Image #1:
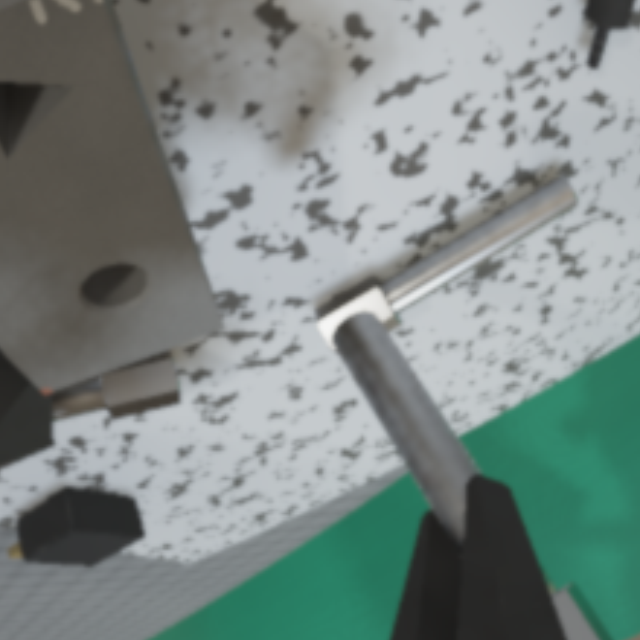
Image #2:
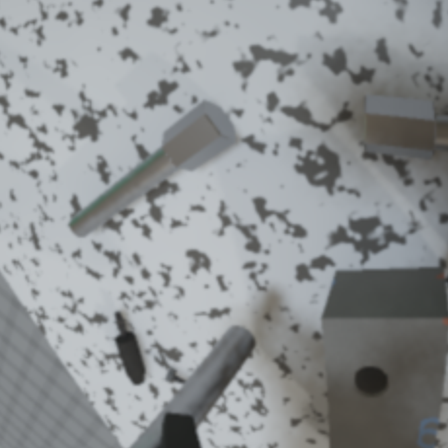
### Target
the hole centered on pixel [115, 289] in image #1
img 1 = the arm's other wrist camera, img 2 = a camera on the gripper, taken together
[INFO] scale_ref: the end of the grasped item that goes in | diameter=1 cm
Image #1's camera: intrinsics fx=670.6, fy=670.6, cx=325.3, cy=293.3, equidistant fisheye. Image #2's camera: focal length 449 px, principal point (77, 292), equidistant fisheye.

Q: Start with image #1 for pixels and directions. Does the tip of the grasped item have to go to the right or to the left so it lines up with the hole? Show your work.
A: Tip at (351, 325), hole at (115, 289)
Gap along the axis ≈ 9.3 mm
Pushed straight in, it lands at (333, 287)
Its miss has a component of 206.5 px to the right
Scale that way ≈ 5.63 px/mm
Offset = 206.5 / 5.63 = 36.7 mm
=> Left

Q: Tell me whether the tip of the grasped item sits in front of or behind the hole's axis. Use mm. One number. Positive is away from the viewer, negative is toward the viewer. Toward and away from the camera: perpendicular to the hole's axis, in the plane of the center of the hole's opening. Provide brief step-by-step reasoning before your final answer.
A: Image #1: tip at (351, 325), hole at (115, 289)
Image #2: tip at (241, 337), hole at (370, 382)
Let g be the gap along the axis, d the offset away from image #1's camera, and s the offset to the right in image #1
s ≈ 36.7 mm
In image #1 it looks 16.0 mm out along the axis: 0.79 g + 0.61 d - 0.13 s = 16.0
In image #2 it looks -6.2 mm out along the axis: 0.65 g - 0.75 d + 0.12 s = -6.2
Solving: g = 9.2 mm, d = 22.1 mm
=> +22.1

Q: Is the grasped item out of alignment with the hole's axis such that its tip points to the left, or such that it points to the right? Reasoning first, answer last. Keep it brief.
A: Tip at (351, 325)
30 mm back along its center line: (435, 457)
If it were straight, that would be at (418, 467)
The difference has a component of 19.1 px to the right
At about 5.9 px/mm, that's 19.1 / 5.9 = 3.2 mm
Its back end leans asin(3.2 / 30) = 6° that way, so its tip points to the left
=> Left
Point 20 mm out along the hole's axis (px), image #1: (140, 393)
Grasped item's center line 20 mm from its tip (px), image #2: (209, 381)
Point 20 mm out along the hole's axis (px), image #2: (360, 429)
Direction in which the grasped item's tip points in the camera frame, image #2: [0.65, -0.52, 0.55]
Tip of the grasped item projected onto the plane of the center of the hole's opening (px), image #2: (251, 320)

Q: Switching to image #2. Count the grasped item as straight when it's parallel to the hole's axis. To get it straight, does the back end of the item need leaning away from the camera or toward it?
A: Toward the camera

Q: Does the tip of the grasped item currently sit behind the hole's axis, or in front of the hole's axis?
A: In front

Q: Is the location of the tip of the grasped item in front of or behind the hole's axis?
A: In front
